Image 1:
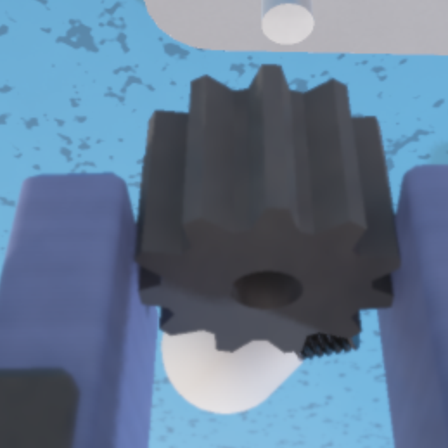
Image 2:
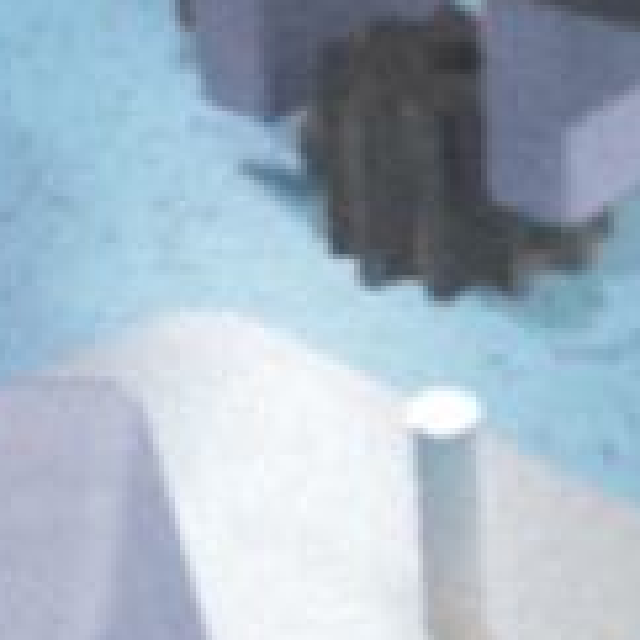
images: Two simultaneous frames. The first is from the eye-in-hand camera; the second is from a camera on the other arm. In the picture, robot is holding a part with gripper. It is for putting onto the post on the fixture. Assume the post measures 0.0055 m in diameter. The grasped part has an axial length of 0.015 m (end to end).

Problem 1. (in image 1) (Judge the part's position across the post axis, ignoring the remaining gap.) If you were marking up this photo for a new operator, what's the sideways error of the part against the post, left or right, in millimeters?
Left, 3.0 mm

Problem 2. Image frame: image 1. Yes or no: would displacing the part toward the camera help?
Yes

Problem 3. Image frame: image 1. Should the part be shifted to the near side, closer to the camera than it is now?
Yes
